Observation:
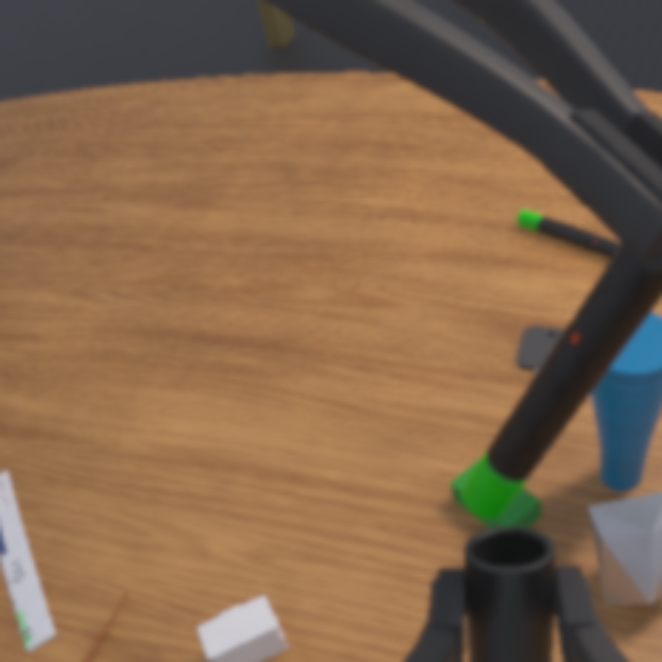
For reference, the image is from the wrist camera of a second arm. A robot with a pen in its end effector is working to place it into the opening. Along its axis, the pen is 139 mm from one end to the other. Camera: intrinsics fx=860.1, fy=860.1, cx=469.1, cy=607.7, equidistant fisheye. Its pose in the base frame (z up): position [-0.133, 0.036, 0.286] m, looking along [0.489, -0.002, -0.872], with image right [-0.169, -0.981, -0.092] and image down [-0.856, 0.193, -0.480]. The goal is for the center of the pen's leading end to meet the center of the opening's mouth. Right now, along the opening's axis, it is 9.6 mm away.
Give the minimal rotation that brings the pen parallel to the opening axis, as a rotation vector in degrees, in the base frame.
[-18, 27, 13]

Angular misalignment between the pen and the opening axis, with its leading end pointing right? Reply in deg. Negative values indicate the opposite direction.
-24.0

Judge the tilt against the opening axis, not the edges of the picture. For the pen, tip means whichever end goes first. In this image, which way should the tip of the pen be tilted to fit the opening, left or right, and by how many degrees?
Right, 24.0 degrees

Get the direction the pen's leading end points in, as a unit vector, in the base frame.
[0.06, 0.45, -0.89]

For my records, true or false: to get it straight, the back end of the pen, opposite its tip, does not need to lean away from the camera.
False

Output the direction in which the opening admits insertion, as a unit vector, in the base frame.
[-0.45, 0.13, -0.89]

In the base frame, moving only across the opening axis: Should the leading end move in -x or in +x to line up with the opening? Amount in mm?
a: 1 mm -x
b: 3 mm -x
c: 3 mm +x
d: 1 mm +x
b

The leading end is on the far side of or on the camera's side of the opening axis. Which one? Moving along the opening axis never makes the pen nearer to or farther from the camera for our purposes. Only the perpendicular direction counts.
Far side
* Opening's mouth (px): (509, 546)
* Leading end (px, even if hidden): (482, 501)
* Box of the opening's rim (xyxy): [472, 529, 547, 566]
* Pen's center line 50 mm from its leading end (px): (598, 332)
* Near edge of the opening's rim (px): (510, 566)
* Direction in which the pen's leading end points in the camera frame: [-0.37, 0.47, 0.80]
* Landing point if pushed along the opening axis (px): (483, 542)
